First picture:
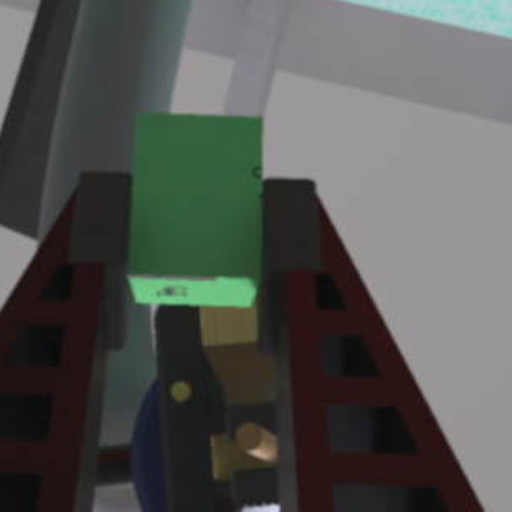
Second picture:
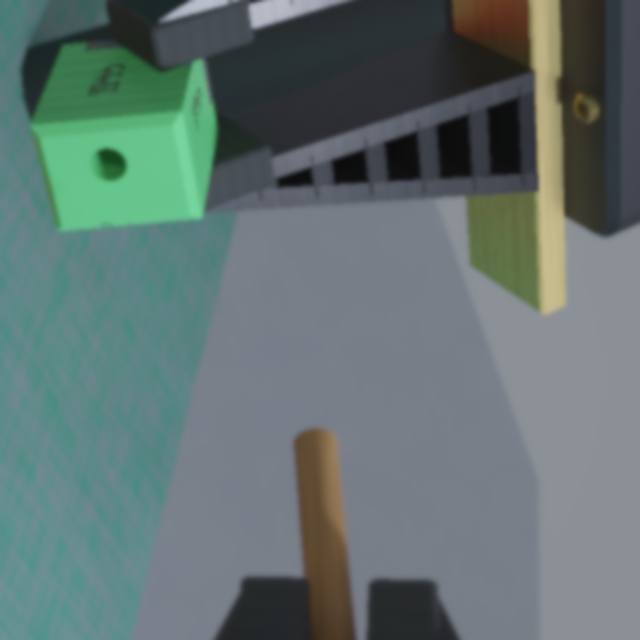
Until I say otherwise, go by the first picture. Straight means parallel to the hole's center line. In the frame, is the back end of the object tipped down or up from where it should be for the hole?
down
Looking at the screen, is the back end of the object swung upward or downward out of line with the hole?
downward
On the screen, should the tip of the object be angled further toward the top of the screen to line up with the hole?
No
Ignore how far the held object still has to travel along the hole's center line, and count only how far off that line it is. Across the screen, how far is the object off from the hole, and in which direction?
12.1 mm to the right
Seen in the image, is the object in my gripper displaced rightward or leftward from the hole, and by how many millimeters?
Rightward, 12.1 mm
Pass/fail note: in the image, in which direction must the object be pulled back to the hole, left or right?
Left
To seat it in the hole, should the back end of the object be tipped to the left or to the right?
left
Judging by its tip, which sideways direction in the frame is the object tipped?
Left
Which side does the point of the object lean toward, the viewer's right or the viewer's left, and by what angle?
The viewer's left, 14°
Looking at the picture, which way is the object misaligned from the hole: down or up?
Down
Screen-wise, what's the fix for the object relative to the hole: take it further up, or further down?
Take it further up on the screen.
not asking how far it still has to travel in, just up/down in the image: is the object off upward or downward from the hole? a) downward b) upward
a
